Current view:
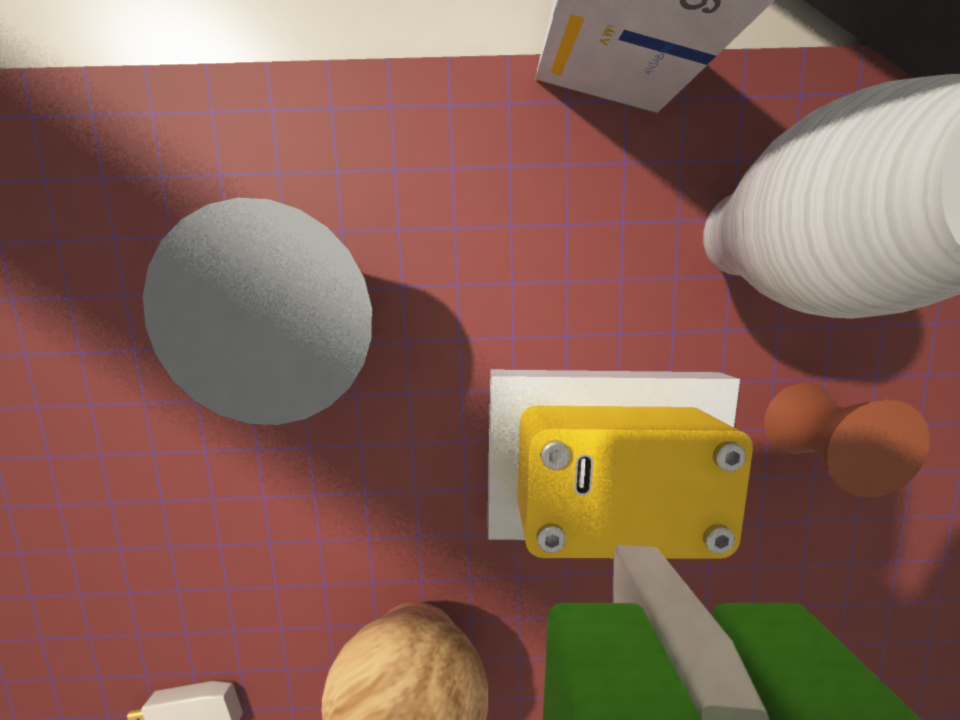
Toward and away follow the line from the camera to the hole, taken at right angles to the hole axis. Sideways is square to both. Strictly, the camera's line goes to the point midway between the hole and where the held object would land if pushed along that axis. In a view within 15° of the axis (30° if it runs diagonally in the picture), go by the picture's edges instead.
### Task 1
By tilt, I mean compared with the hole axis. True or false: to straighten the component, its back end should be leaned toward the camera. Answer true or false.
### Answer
false
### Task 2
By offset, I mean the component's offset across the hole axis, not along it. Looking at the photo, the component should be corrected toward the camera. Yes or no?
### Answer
Yes
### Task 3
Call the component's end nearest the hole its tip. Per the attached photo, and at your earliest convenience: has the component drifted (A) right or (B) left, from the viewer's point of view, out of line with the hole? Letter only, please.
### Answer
B
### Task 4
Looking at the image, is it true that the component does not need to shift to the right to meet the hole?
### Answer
No
